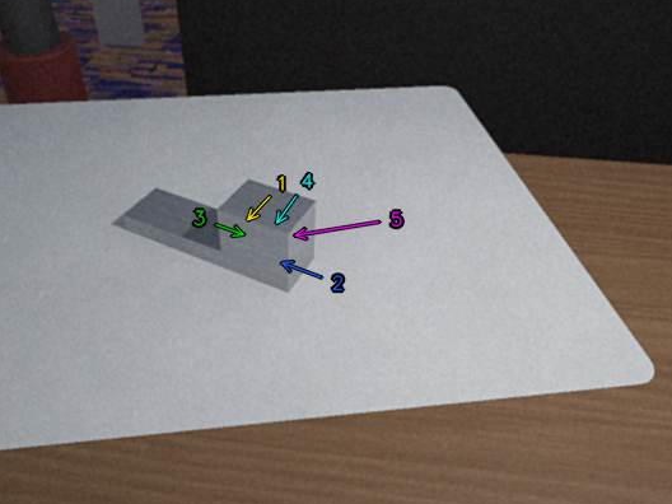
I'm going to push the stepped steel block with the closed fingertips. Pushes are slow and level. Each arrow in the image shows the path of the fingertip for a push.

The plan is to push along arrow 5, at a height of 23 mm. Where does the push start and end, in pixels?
From (379, 221) to (295, 235)

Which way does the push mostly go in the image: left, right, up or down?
left

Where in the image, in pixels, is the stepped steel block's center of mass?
(240, 231)

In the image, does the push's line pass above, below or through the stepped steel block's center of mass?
Below it

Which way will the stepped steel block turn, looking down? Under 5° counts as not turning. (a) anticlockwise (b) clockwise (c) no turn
b
